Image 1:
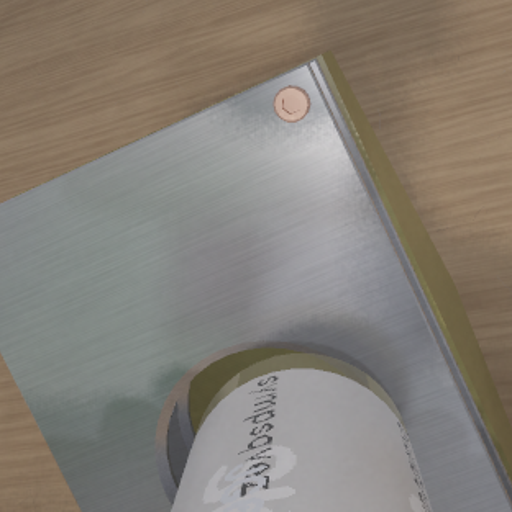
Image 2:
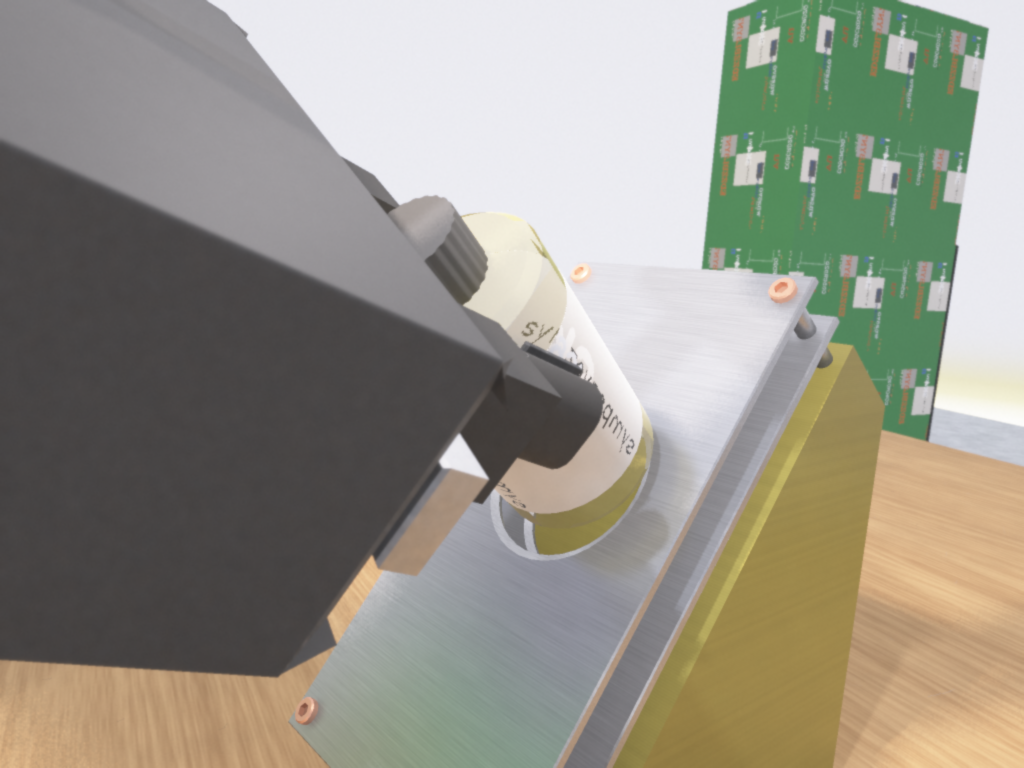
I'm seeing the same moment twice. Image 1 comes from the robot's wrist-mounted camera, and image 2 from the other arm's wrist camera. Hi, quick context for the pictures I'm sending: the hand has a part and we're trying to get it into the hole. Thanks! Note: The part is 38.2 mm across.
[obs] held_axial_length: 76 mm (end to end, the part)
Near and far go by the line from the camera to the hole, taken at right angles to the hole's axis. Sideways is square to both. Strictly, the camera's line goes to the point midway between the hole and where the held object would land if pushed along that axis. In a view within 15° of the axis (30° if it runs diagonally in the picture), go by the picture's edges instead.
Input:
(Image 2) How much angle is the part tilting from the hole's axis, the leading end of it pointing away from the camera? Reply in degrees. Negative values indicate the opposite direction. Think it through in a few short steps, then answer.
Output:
Leading end at [578, 458]
50 mm back along its center line: [477, 328]
If it were straight, that would be at [447, 332]
The difference has a component of 16.7 px nearer to the camera
At about 2.76 px/mm, that's 16.7 / 2.76 = 6.1 mm
Its back end leans asin(6.1 / 50) = 7° that way, so its leading end points further from the camera
So: 7
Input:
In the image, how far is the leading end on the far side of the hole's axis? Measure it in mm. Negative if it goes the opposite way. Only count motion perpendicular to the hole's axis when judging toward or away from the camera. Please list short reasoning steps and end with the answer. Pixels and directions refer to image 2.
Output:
Image 2: leading end at [578, 458], hole at [566, 473]
Image 1: leading end at [301, 455], hole at [274, 457]
Let g be the gap along the axis, d the offset away from image 2's camera, and s the offset downward in image 2
s ≈ -4.5 mm
In image 2 it looks 0.3 mm out along the axis: 0.71 g + 0.7 d + 0.01 s = 0.3
In image 1 it looks 4.7 mm across the axis (right is positive): -0.94 d + 0.35 s = 4.7
Solving: g = 7.1 mm, d = -6.7 mm
So: -6.7
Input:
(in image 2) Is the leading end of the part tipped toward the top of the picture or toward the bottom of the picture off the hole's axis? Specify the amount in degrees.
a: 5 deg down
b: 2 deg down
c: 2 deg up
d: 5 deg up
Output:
a
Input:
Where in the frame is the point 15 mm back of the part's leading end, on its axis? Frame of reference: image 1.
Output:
[301, 501]
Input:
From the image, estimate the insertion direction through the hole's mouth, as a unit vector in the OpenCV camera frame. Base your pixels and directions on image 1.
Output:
[0.11, -0.13, 0.99]
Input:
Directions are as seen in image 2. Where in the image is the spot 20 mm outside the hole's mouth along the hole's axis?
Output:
[521, 431]
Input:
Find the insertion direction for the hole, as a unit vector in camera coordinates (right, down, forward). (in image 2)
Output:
[0.57, 0.55, 0.62]
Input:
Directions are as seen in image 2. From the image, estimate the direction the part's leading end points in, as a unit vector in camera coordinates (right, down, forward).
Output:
[0.44, 0.56, 0.70]
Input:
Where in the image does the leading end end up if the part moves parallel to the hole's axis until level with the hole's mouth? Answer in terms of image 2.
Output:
[593, 472]
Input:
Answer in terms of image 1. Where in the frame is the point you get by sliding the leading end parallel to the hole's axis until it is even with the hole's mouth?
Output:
[306, 432]
